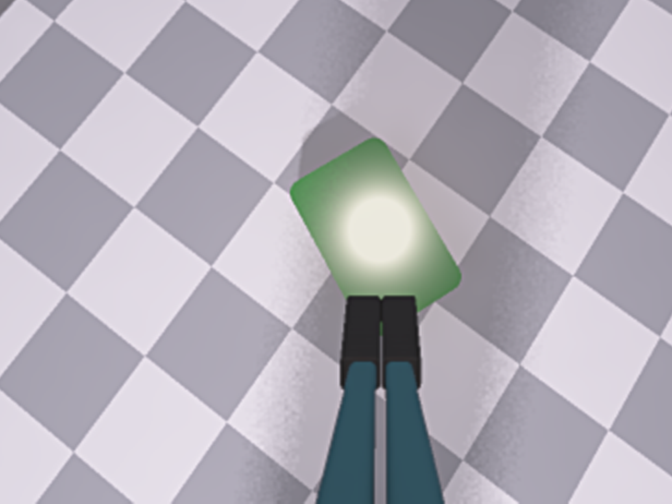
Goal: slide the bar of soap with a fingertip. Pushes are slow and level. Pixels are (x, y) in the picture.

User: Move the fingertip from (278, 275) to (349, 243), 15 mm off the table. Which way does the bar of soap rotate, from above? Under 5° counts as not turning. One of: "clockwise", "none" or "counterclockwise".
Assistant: none
